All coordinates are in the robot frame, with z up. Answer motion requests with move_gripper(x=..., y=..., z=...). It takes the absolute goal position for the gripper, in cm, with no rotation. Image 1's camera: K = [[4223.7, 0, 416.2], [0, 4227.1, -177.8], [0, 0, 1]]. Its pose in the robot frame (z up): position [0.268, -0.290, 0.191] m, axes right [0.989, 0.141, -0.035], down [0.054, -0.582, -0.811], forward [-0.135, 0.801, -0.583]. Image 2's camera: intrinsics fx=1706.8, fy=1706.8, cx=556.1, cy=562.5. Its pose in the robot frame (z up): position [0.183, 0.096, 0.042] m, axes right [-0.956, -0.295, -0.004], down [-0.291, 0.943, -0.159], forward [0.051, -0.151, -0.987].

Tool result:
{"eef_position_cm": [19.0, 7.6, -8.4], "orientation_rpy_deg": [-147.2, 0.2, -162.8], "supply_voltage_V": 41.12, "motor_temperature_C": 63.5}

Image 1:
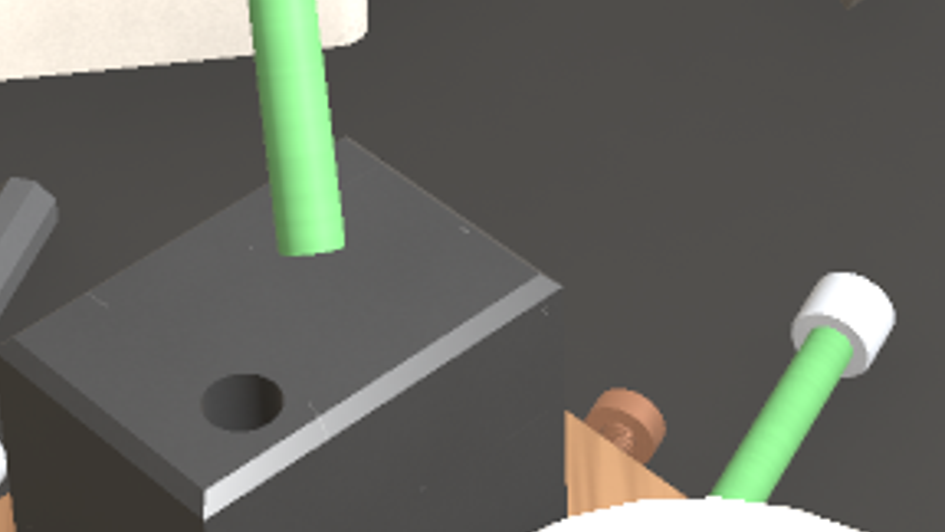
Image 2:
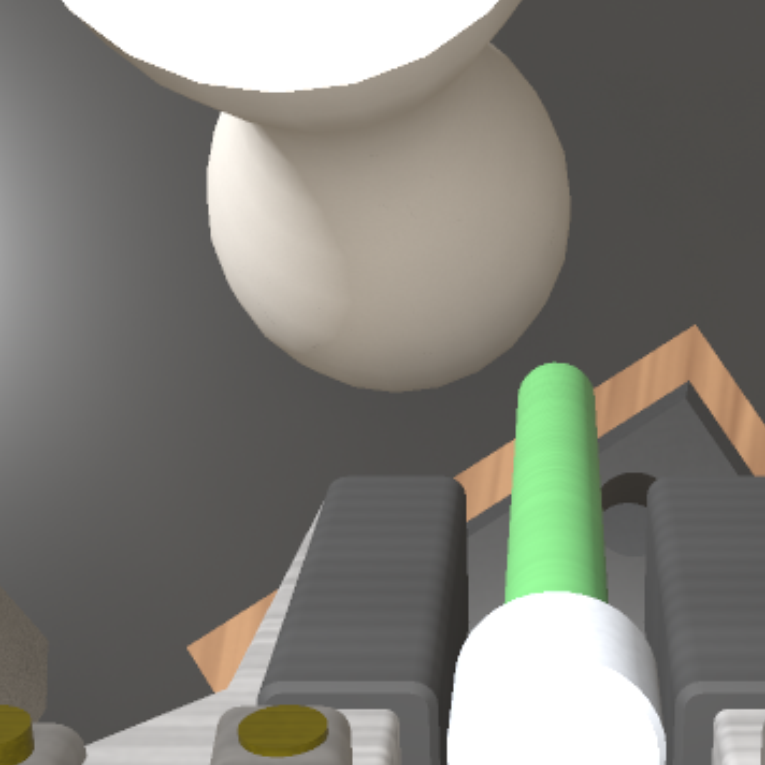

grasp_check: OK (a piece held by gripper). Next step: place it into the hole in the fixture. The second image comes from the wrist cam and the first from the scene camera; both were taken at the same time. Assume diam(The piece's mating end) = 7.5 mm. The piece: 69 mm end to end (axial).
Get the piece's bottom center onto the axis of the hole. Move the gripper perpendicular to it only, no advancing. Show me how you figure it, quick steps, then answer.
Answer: Now at [19.0, 7.6, -8.4]
Move by [-1.0, 0.3, 0.0]
x: 19.0 - 1.0 = 18.0
y: 7.6 + 0.3 = 7.9
z: -8.4 + 0.0 = -8.4
So: move_gripper(x=18.0, y=7.9, z=-8.4)
